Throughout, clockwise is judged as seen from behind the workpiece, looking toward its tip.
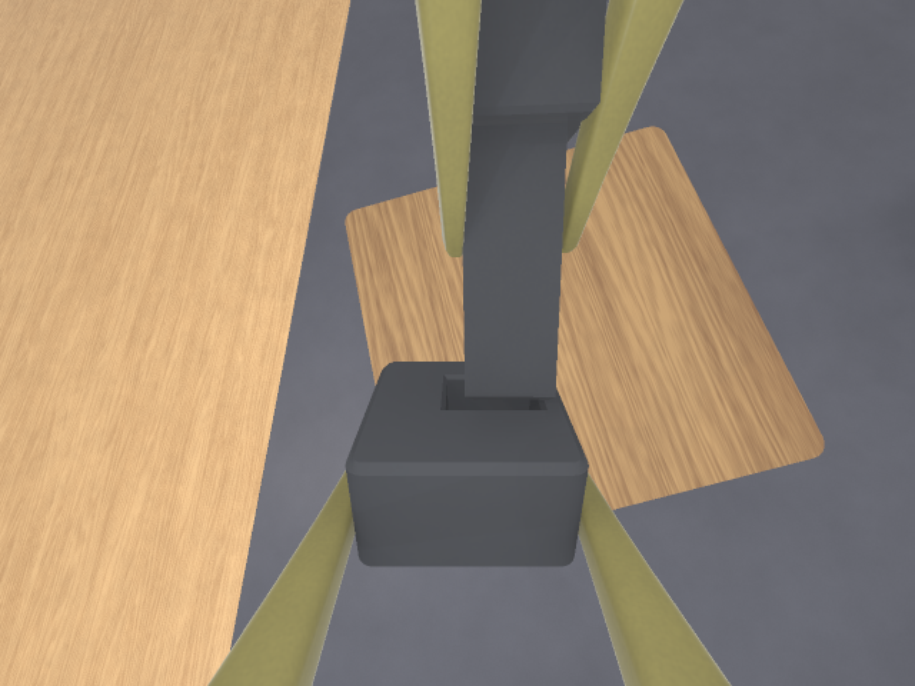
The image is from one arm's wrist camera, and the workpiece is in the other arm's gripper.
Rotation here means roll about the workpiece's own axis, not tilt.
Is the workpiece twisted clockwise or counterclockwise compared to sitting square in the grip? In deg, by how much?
clockwise, 15°
